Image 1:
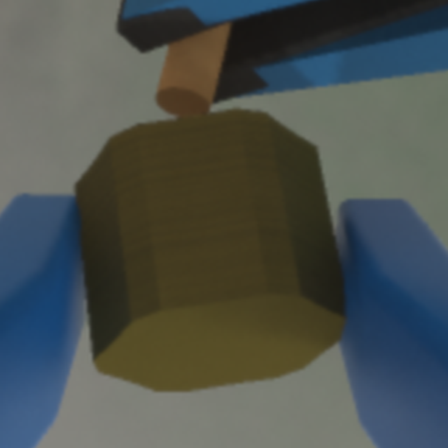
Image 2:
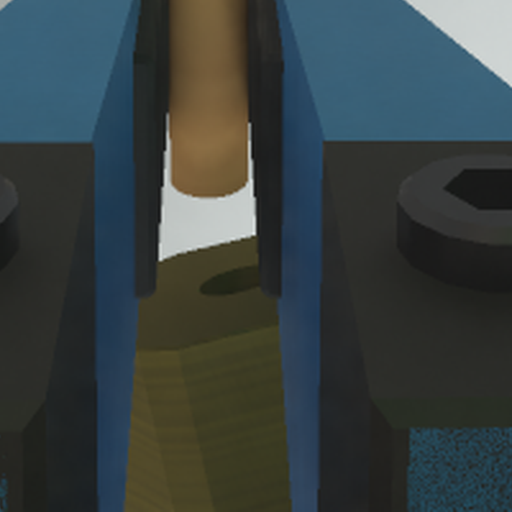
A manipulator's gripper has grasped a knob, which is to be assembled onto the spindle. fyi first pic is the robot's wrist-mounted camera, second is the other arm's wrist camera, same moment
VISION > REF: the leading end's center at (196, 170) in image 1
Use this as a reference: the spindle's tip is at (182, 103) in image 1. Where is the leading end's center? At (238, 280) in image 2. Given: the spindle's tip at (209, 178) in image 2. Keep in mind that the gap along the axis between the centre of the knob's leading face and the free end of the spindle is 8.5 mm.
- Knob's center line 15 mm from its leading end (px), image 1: (214, 287)
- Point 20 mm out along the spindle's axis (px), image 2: (210, 380)
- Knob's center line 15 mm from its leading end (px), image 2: (277, 448)
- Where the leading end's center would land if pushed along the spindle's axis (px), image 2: (238, 191)
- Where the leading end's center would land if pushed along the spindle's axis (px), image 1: (210, 110)
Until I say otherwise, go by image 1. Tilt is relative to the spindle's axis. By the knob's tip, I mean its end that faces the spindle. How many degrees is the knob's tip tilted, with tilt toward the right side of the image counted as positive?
-19°
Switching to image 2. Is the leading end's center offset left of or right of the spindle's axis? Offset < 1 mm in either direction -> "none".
Right
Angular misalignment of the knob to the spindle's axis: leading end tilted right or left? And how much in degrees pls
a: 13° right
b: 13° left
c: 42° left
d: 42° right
b
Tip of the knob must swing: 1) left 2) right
2
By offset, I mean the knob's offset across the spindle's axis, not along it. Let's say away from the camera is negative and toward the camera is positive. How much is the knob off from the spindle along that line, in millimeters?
+2.3 mm
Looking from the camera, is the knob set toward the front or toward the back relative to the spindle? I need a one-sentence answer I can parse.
It is set toward the front.
